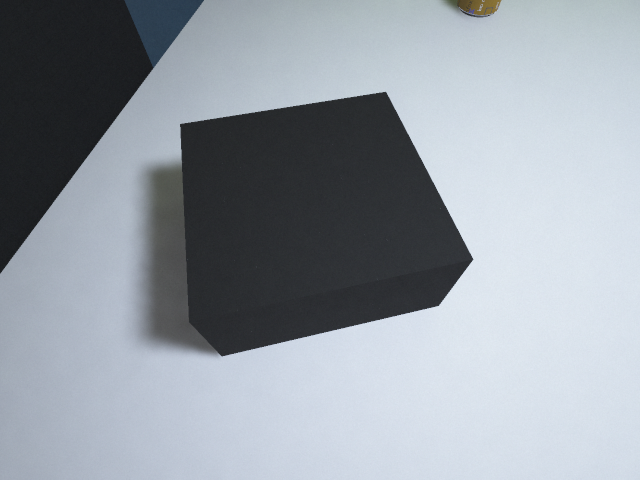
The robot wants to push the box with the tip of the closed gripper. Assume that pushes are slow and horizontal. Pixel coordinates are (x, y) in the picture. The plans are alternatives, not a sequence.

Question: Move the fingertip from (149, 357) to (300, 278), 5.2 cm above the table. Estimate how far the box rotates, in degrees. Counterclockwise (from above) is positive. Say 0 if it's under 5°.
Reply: 25

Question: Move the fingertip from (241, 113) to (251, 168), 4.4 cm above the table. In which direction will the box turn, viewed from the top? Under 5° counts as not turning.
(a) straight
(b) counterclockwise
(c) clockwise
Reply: b
